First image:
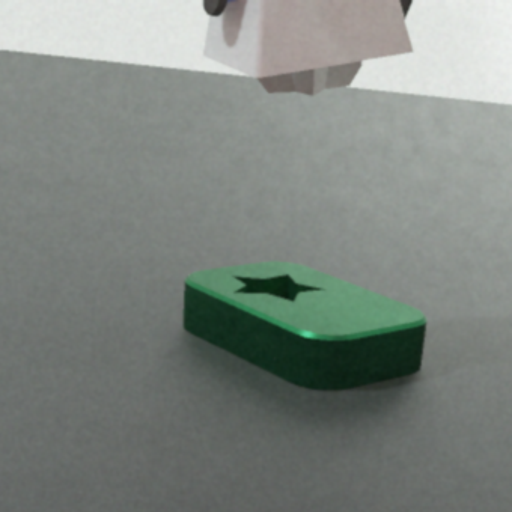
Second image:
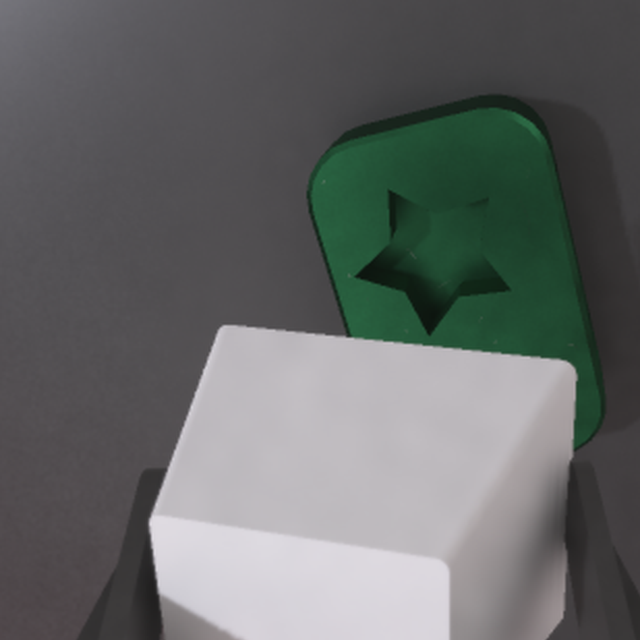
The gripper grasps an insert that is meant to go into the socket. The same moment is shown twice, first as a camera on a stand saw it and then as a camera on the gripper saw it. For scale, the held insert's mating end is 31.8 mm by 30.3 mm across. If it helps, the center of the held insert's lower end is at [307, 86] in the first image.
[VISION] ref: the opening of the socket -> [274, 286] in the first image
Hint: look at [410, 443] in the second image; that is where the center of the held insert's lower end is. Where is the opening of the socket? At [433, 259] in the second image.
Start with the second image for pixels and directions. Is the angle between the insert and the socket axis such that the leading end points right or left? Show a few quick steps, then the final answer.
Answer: Leading end at [410, 443]
30 mm back along its center line: [345, 562]
If it were straight, that would be at [383, 559]
The difference has a component of 36.7 px left
At about 8.08 px/mm, that's 36.7 / 8.08 = 4.5 mm
Its back end leans asin(4.5 / 30) = 9° that way, so its leading end points right
Answer: Right
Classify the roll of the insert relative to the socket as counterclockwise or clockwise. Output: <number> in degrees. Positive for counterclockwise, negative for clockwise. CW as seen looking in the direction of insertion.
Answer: -15
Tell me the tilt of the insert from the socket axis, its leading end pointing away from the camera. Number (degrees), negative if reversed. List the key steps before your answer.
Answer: If it were straight, the insert would be seen about 29° from end-on
It's seen about 34° from end-on
Its back end leans 34 - 29 = 5° farther from the camera, so its leading end points closer to the camera
Answer: -5
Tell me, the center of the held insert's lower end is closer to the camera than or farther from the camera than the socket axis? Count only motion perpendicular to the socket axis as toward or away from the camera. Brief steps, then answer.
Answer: The second image: leading end at [410, 443], socket at [433, 259]
The first image: leading end at [307, 86], socket at [274, 286]
Let g be the gap along the axis, d the offset away from the second image's camera, and s the offset to the right in the second image
s ≈ 4.0 mm
In the second image it looks 27.4 mm out along the axis: 0.33 g + 0.95 d - 0.03 s = 27.4
In the first image it looks 59.6 mm out along the axis: 0.96 g - 0.27 d + 0.06 s = 59.6
Solving: g = 63.8 mm, d = 6.8 mm
Answer: Farther
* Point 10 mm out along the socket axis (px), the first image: [276, 256]
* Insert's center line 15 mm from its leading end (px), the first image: [304, 34]
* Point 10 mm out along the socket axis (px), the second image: [429, 275]
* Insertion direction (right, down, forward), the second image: [0.10, -0.37, 0.92]
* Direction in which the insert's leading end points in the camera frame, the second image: [0.26, -0.39, 0.88]
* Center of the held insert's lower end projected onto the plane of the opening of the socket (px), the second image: [444, 296]
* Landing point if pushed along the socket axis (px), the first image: [290, 293]
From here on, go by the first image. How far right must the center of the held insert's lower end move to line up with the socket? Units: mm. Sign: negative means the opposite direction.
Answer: -5.5
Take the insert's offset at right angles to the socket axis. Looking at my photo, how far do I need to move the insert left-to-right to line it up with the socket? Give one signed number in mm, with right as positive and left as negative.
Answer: -5.5 mm
